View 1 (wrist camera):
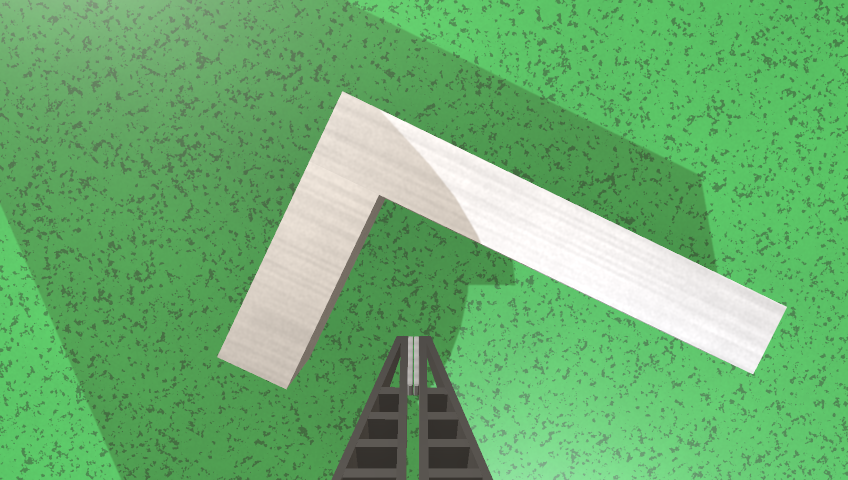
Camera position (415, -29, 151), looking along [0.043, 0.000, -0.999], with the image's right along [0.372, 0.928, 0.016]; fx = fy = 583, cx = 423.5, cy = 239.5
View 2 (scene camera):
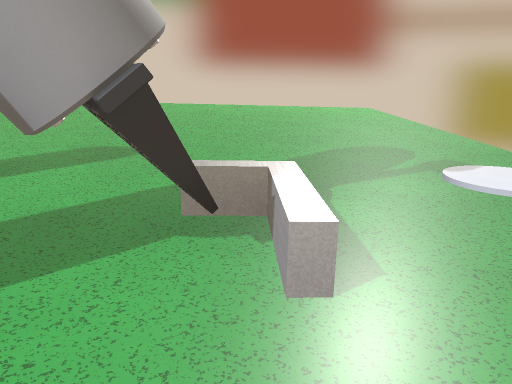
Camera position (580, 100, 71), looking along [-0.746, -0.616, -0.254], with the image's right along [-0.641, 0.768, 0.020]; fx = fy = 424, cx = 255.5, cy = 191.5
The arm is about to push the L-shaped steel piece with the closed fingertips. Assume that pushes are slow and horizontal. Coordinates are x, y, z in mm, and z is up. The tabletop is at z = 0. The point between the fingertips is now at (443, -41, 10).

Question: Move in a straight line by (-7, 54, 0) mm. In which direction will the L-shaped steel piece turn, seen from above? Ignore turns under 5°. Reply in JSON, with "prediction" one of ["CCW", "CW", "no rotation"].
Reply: {"prediction": "CCW"}

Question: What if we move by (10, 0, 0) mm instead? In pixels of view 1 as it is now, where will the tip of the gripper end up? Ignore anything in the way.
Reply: (428, 377)
